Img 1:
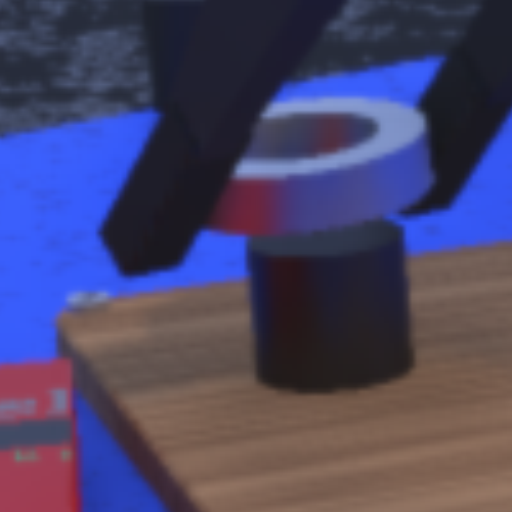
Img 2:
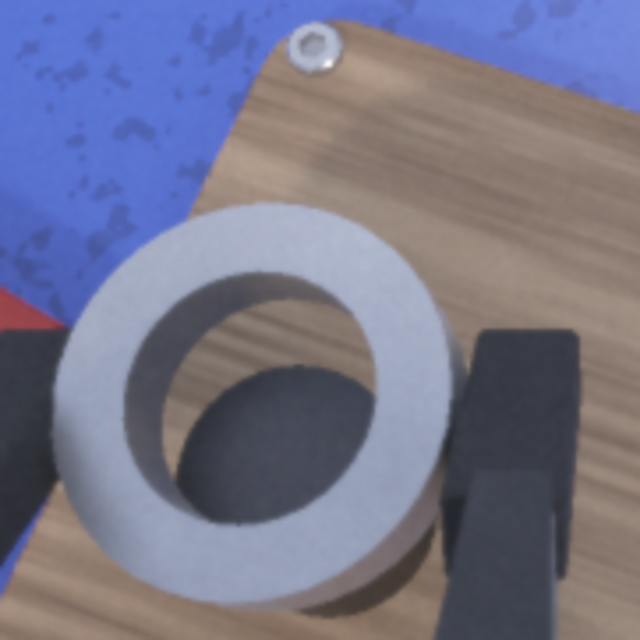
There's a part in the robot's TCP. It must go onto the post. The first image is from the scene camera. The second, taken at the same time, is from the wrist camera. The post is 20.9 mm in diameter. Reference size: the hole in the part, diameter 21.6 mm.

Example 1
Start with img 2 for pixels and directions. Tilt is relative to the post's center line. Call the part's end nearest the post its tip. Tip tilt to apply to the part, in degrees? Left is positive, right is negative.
+3.9°

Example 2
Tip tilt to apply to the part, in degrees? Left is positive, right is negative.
+3.9°

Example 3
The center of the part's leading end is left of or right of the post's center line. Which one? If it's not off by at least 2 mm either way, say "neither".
neither

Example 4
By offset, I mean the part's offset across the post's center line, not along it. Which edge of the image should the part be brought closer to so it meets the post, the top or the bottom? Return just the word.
bottom

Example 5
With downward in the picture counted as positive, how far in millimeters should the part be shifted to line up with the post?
+4.3 mm
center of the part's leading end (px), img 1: [304, 194]
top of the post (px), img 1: [325, 235]
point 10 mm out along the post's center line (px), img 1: [319, 161]
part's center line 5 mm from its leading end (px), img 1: [299, 158]
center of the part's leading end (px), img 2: [281, 416]
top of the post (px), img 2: [290, 476]
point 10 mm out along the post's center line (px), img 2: [260, 451]
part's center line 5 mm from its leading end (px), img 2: [261, 404]
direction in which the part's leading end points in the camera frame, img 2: [0.09, 0.28, 0.96]
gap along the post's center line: 4.8 mm
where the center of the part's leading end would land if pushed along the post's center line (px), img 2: [295, 430]
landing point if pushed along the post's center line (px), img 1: [307, 230]

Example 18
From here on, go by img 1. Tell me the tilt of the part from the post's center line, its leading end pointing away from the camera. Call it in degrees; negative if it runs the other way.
3.6
